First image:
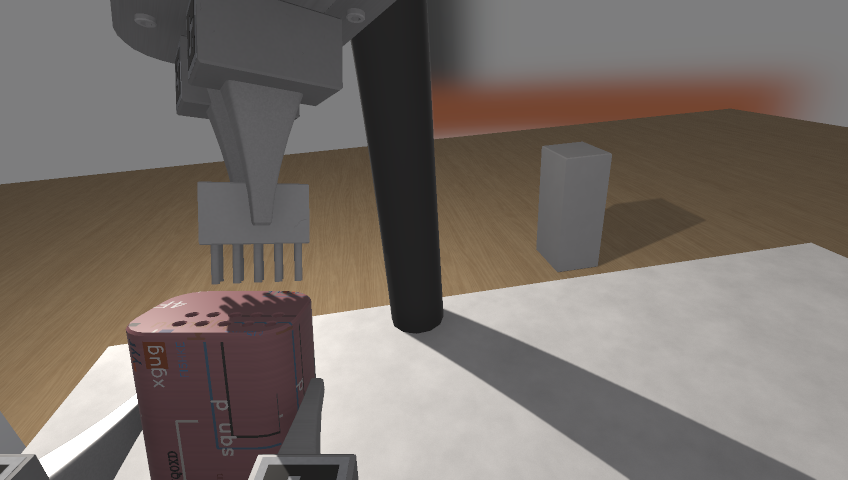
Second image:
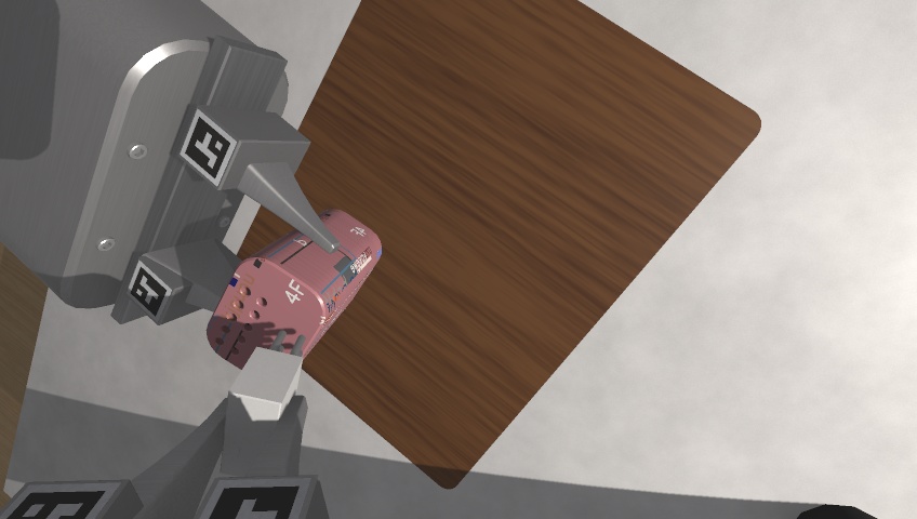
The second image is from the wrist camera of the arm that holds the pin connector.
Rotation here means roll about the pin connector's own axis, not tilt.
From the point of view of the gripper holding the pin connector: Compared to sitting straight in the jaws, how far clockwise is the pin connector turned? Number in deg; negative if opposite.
19
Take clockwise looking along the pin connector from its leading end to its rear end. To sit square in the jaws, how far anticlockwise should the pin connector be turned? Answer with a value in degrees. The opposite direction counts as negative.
-19
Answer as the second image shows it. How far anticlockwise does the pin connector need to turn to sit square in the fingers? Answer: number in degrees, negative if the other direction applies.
19
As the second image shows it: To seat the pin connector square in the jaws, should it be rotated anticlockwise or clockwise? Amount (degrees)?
19 deg anticlockwise
